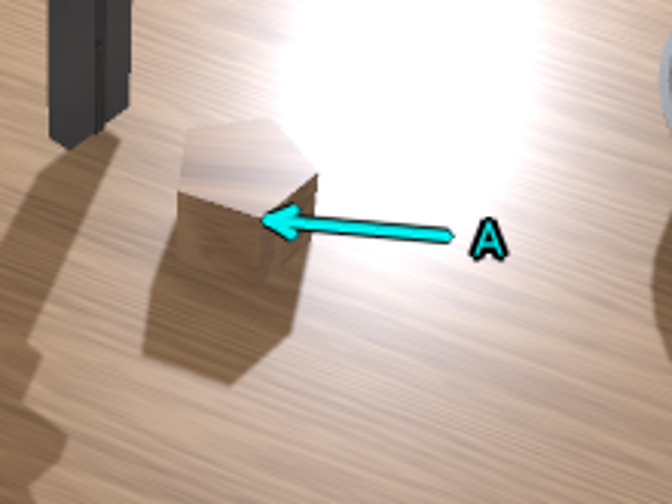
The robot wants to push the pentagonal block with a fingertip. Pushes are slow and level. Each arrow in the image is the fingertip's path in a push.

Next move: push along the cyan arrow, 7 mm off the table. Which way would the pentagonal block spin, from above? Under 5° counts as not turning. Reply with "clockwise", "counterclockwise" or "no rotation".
no rotation

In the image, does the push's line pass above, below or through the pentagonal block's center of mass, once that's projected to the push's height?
Through it

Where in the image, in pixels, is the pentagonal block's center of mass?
[240, 200]

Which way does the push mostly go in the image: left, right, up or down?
left

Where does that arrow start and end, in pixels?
From [447, 236] to [268, 220]
